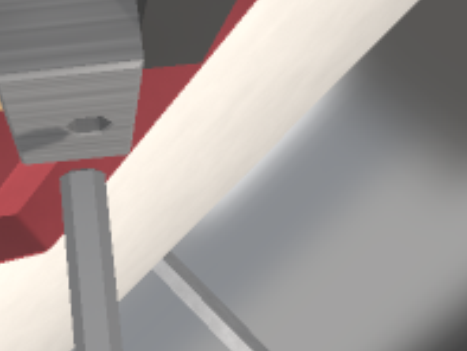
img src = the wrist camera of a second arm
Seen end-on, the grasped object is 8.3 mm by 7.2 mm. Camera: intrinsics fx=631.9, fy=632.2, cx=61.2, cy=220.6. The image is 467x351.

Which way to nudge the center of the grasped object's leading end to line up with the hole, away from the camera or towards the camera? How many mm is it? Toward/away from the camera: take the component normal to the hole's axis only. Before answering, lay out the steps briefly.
Tip at [82, 173], hole at [88, 126]
Gap along the axis ≈ 9.0 mm
Pushed straight in, it lands at [77, 127]
Its miss has a component of 1.0 px towards the camera
Scale that way ≈ 2.05 px/mm
Offset = 1.0 / 2.05 = 0.5 mm
So: 0.5 mm away

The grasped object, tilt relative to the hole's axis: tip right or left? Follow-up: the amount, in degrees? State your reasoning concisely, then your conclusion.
Tip at [82, 173]
30 mm back along its center line: [97, 340]
If it were straight, that would be at [98, 340]
The difference has a component of 0.9 px left
At about 5.83 px/mm, that's 0.9 / 5.83 = 0.2 mm
Its back end leans asin(0.2 / 30) = 0° that way
So: 0°
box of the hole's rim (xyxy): [66, 117, 111, 135]
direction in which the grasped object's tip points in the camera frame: [-0.08, -0.98, 0.19]
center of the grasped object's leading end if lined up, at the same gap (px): [93, 172]
